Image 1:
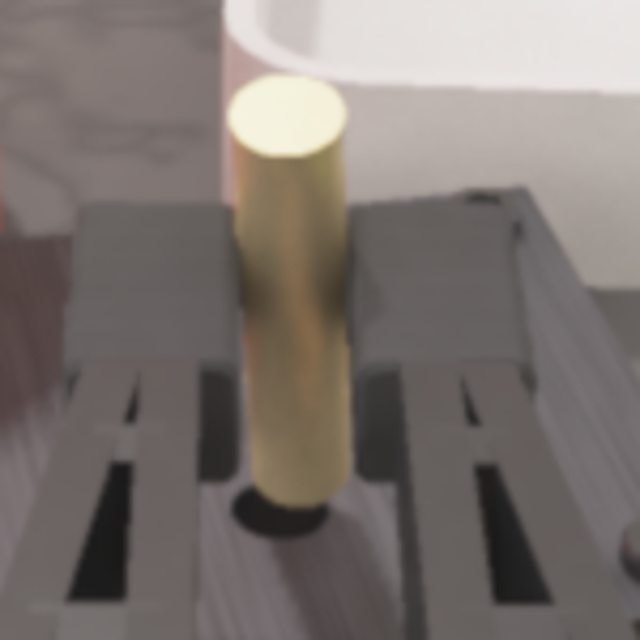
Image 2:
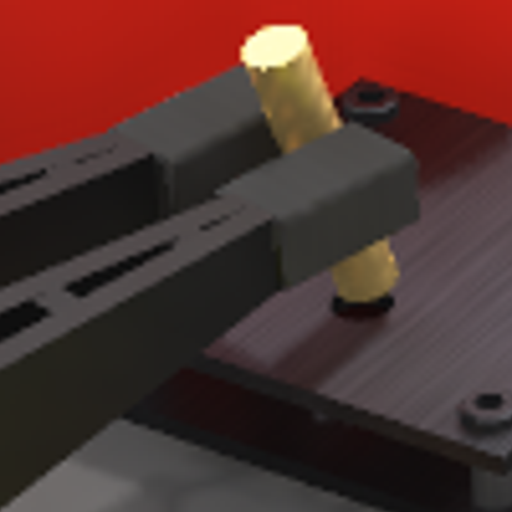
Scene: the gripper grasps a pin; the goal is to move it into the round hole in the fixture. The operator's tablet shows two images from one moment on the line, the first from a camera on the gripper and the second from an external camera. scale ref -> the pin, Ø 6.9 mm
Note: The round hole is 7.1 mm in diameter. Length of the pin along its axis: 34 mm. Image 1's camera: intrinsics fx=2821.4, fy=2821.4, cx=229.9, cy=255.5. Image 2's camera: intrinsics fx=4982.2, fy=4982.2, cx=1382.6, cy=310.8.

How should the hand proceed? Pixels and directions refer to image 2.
Swing the pin's tail end 13° right and 7° farther from the camera, pivoting on its tip. Shift the pin 0.9 mm left and 1.1 mm farther from the camera. Then push it straight in.
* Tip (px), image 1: (300, 467)
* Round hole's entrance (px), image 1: (279, 509)
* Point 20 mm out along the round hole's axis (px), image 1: (284, 271)
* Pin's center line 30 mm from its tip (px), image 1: (289, 165)
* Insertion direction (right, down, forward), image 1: [-0.01, 0.85, 0.53]
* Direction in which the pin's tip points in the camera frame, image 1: [0.04, 0.68, 0.73]
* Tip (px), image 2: (368, 280)
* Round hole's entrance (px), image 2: (362, 303)
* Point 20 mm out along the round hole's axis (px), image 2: (349, 150)
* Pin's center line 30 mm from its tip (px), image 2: (286, 77)
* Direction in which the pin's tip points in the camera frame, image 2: [0.15, 0.72, 0.68]
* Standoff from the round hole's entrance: 3.7 mm
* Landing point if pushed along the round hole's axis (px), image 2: (370, 308)
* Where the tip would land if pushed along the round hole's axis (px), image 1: (300, 509)
